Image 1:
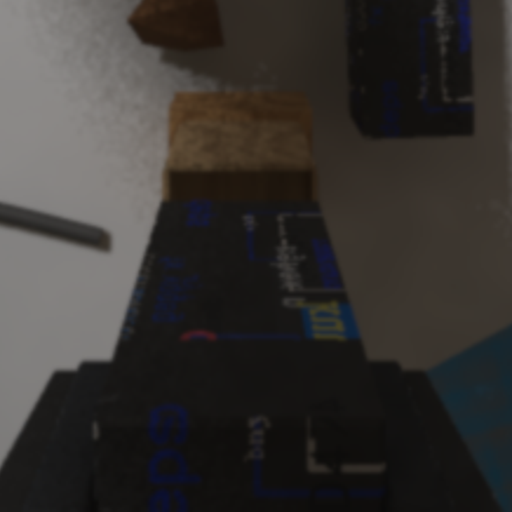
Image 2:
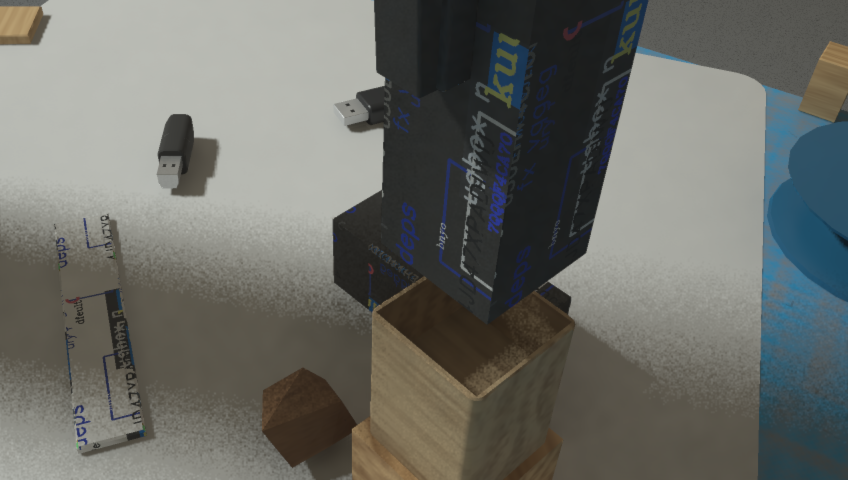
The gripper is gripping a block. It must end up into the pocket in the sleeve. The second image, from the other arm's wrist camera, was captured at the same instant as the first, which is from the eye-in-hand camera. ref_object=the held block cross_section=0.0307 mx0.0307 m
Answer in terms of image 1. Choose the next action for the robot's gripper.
It's lined up and straight, so slide it straight in.
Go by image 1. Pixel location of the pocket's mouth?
[239, 241]
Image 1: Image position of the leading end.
[239, 278]
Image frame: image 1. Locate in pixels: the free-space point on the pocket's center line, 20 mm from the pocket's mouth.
[239, 276]
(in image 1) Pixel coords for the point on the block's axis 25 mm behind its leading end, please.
[239, 334]
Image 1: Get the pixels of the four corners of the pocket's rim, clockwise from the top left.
[167, 169], [311, 169], [311, 314], [167, 313]
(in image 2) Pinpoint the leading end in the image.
[483, 250]
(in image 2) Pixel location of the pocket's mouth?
[474, 316]
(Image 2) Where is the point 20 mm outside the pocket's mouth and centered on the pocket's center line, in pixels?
[482, 253]
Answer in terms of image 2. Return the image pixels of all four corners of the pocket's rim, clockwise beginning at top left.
[375, 311], [472, 249], [572, 322], [476, 396]
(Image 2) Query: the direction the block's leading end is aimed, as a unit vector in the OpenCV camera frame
[-0.05, 0.74, 0.67]
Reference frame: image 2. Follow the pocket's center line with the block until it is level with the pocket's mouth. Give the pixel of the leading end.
[474, 316]
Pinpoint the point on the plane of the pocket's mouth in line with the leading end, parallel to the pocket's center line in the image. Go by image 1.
[239, 241]
